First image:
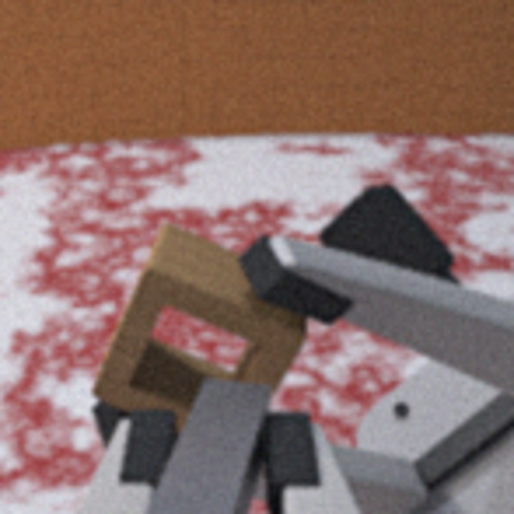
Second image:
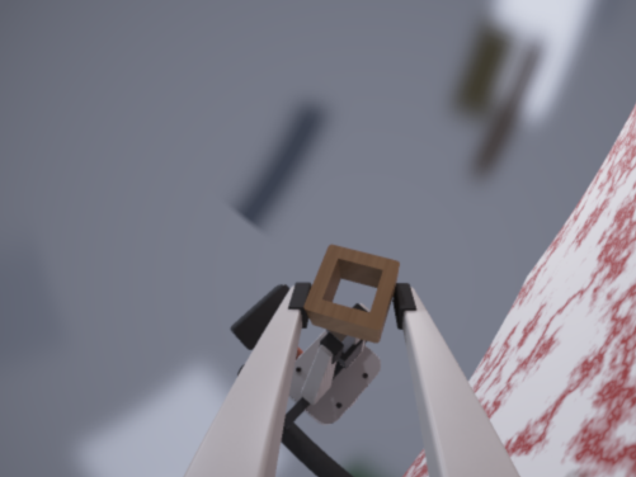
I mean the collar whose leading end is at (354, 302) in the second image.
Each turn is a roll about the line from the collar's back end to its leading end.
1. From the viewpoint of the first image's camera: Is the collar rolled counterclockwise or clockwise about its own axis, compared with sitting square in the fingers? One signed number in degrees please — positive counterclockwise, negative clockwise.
17

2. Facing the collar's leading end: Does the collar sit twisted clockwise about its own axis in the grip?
no

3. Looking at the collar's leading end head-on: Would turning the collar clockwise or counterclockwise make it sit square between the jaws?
clockwise

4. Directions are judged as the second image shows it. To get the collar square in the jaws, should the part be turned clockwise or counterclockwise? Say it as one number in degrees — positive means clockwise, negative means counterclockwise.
-17
